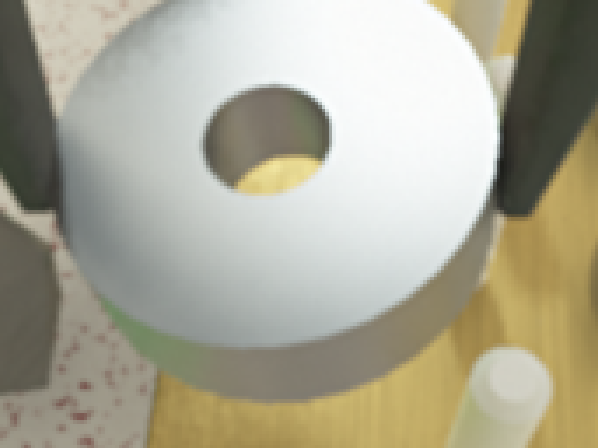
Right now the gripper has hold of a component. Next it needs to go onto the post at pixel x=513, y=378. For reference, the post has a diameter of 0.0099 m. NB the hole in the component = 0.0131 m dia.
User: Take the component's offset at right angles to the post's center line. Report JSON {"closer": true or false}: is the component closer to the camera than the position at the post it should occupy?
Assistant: {"closer": false}
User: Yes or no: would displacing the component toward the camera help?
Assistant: Yes
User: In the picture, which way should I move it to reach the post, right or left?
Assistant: right
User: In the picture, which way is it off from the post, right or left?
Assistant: left
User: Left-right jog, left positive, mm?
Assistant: -28.7 mm
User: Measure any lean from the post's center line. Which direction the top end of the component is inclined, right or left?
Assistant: It is inclined to the left.
